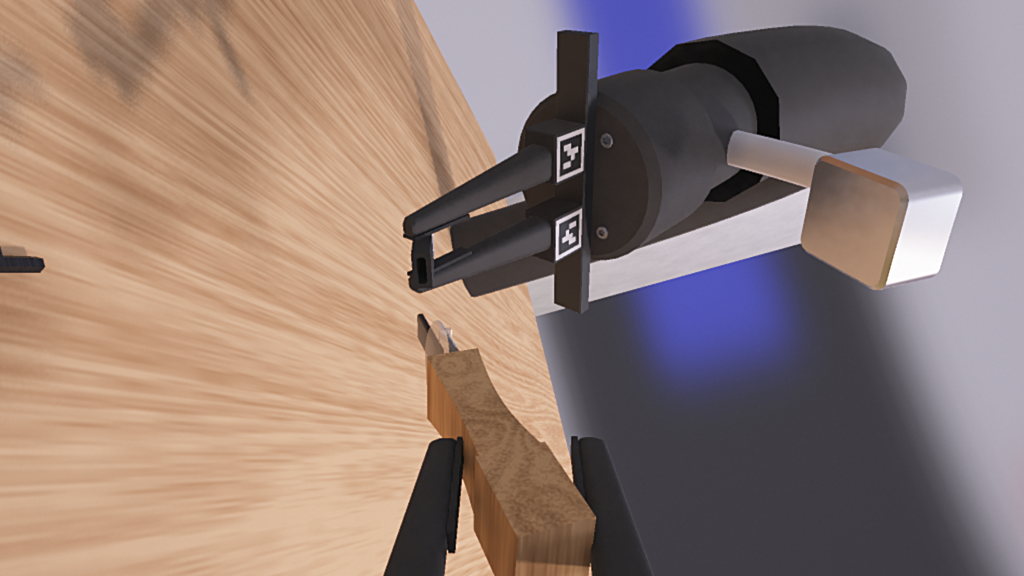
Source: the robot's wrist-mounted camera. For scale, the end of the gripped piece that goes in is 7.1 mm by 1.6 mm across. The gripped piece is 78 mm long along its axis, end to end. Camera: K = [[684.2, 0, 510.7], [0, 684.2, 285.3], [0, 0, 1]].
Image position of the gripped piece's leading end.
[420, 325]

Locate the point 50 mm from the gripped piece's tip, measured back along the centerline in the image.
[489, 450]

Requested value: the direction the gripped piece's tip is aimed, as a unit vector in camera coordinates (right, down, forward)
[-0.37, -0.41, 0.83]

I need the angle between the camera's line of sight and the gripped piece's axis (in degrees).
32 degrees

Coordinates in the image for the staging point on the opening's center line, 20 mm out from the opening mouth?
[418, 306]

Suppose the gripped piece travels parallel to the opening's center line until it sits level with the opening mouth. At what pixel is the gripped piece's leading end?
[423, 283]

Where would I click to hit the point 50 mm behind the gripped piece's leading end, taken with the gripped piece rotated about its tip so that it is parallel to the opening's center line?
[409, 467]

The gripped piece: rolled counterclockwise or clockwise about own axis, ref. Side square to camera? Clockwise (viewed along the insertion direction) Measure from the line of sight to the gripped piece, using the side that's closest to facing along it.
clockwise

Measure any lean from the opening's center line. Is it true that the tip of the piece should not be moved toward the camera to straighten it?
No

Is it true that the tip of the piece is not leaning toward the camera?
Yes

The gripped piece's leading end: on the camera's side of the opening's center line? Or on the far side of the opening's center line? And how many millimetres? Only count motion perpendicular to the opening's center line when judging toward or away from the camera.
far side, 3.8 mm

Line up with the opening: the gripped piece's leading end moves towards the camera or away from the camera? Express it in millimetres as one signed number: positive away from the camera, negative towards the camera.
-3.8

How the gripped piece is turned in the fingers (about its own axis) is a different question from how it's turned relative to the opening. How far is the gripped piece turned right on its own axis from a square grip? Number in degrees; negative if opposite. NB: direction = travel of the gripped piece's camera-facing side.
3
